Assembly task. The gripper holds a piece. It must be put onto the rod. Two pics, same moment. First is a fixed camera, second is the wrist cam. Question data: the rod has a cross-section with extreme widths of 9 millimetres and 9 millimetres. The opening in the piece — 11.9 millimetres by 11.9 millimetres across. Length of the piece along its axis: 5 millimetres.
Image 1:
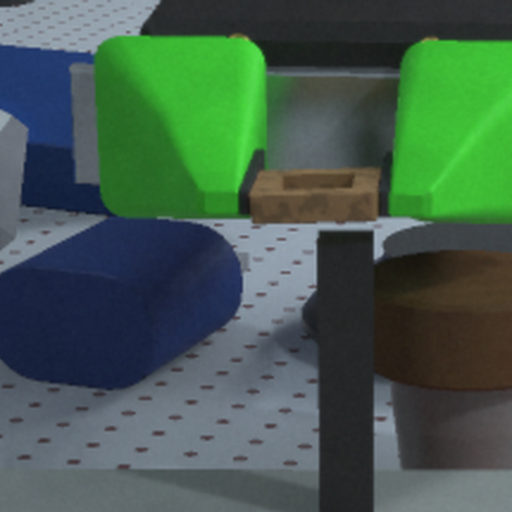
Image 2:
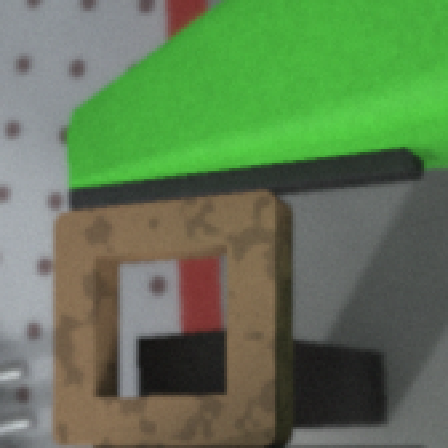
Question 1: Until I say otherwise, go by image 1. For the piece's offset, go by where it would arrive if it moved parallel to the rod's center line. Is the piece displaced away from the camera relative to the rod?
Yes
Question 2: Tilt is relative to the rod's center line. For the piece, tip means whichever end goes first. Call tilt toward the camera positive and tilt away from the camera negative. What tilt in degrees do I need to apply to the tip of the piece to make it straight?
-1.7°
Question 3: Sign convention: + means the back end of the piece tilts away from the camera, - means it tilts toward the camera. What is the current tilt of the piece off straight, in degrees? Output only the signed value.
+1.7
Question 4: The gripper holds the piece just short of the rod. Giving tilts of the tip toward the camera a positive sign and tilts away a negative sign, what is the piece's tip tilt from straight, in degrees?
+1.7°
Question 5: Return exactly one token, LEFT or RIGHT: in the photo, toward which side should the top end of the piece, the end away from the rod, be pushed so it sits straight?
RIGHT
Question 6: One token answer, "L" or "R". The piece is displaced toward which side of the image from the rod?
L
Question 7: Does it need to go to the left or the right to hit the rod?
right
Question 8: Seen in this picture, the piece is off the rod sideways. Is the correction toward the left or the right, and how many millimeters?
Toward the right, 4.3 mm
